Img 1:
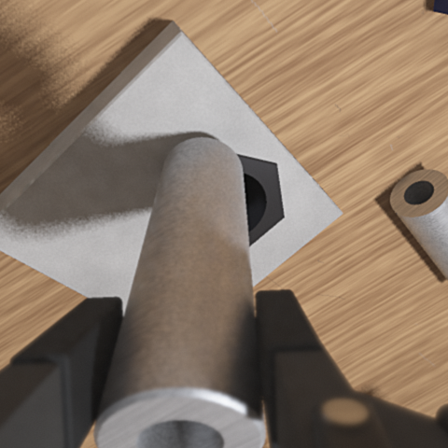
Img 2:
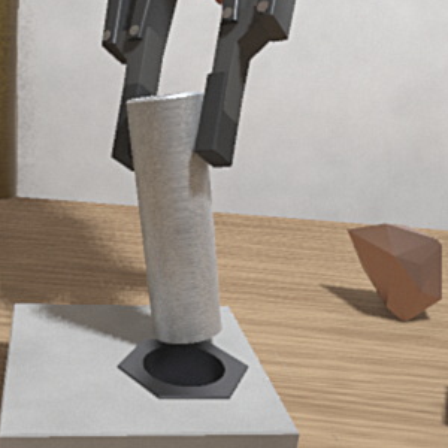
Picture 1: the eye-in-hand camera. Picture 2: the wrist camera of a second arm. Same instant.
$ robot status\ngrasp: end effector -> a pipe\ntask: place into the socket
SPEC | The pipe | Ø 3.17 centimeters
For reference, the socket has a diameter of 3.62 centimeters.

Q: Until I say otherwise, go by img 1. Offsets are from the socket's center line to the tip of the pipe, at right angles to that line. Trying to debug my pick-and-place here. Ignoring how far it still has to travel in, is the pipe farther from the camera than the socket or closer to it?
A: Closer

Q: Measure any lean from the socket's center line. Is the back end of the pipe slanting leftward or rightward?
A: It slants leftward.

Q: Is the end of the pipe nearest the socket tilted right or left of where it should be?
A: right
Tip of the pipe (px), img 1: (203, 174)
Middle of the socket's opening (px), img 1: (227, 207)
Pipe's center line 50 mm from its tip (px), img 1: (196, 255)
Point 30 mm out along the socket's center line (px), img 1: (244, 249)
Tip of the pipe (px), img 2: (187, 330)
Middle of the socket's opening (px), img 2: (183, 365)
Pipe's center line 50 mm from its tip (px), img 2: (176, 224)
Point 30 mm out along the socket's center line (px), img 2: (190, 302)
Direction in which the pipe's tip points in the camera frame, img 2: [0.13, 0.93, 0.34]
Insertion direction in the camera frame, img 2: [-0.05, 0.89, 0.45]
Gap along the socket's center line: 5.3 mm
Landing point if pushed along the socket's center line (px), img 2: (186, 340)
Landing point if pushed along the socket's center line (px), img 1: (201, 168)
